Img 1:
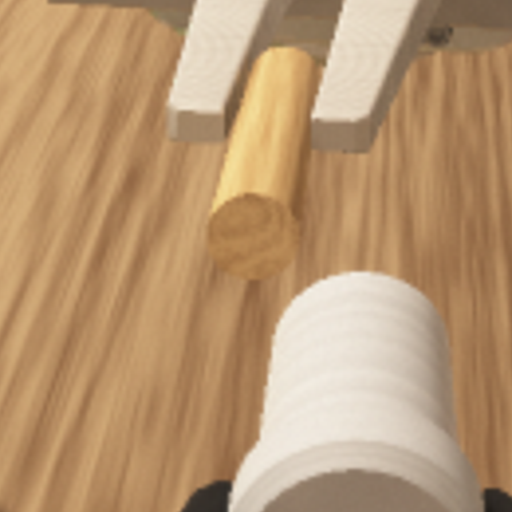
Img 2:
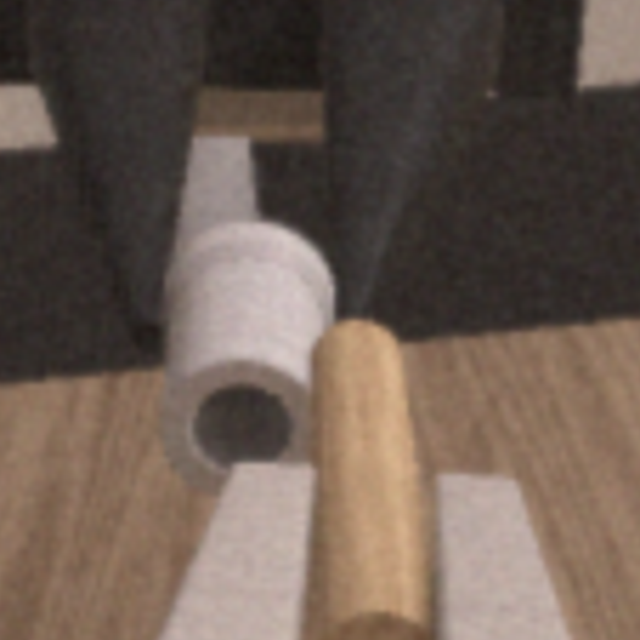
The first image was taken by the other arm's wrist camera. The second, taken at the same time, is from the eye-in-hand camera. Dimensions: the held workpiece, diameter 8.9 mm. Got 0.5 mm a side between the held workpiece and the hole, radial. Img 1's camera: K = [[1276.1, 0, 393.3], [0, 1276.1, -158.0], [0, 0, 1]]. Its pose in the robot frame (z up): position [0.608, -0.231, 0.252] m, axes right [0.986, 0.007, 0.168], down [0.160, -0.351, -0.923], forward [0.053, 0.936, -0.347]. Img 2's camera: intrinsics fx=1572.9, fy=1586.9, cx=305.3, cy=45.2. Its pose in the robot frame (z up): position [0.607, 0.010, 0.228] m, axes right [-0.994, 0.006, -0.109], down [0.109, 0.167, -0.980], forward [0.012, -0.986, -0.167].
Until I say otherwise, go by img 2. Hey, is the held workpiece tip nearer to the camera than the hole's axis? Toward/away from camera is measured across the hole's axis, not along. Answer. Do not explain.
Yes

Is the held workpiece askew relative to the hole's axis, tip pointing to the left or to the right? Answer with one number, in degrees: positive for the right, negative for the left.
0.0

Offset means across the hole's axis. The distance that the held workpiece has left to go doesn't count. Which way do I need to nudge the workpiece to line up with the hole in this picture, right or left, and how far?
Left, 11 mm

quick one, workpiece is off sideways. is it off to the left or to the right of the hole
to the right
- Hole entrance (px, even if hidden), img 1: (361,351)
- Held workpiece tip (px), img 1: (252,237)
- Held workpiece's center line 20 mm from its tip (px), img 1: (271,148)
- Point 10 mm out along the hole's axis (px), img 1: (363,294)
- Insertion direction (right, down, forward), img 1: [0.01, 0.19, -0.98]
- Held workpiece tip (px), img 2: (354,362)
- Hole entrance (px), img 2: (242,431)
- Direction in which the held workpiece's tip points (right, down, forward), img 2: [-0.01, -0.33, 0.94]
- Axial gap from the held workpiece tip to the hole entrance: 3 mm
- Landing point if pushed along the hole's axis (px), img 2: (353,346)
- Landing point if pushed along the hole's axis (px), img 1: (249,253)

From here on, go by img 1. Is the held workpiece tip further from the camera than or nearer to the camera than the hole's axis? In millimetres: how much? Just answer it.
Nearer, 9 mm

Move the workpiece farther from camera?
Yes
